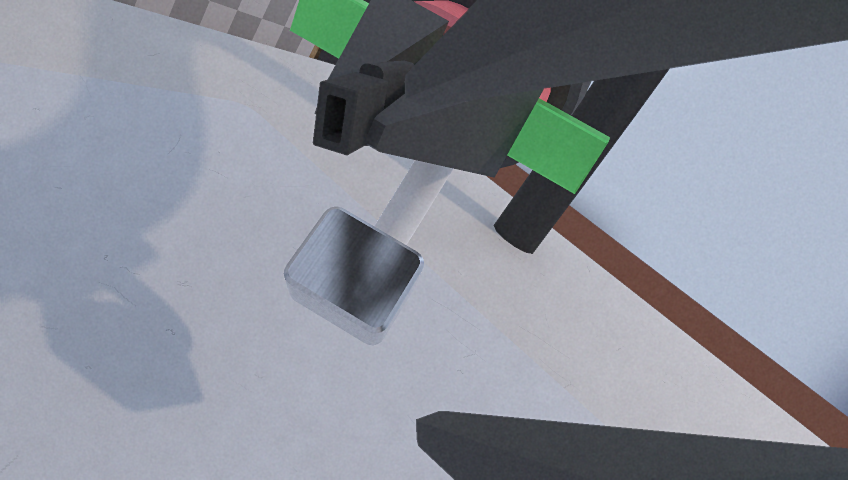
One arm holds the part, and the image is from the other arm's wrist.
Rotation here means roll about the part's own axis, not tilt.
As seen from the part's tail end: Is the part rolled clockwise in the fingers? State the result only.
Yes

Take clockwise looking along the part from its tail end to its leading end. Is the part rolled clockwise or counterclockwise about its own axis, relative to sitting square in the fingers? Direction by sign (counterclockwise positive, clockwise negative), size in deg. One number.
-14

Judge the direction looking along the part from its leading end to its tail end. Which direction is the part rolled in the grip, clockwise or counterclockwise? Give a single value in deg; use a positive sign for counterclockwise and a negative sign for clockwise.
14
